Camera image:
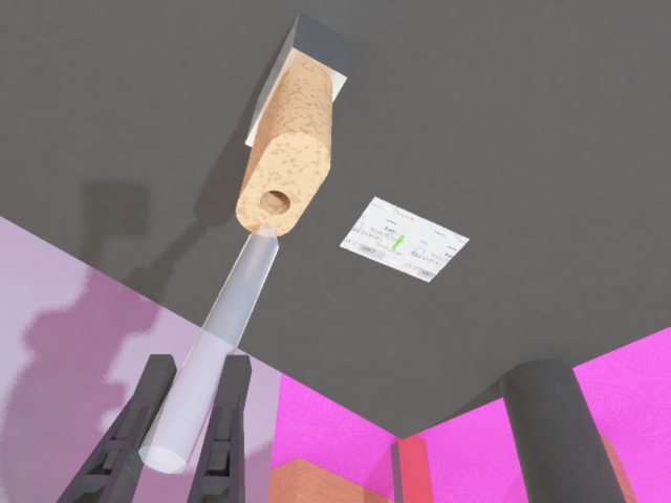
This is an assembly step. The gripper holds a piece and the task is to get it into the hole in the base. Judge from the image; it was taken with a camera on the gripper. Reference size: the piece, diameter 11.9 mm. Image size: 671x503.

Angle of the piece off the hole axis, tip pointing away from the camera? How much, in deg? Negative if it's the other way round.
2.9

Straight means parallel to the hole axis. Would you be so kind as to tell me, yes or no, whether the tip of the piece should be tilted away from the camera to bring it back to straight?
No

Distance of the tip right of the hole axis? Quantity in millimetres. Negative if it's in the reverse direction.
-0.2

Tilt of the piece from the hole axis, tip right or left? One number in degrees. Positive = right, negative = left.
9.3

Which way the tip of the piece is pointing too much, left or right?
It points too much to the right.

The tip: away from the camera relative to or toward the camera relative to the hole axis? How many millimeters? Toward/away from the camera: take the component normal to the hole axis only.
0.0 mm
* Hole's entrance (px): (275, 202)
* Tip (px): (270, 228)
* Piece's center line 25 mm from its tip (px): (252, 267)
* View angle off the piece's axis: 38.2°
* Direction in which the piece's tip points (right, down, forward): [0.16, -0.60, 0.79]
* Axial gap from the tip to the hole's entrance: 16.6 mm
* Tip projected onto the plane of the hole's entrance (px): (274, 202)
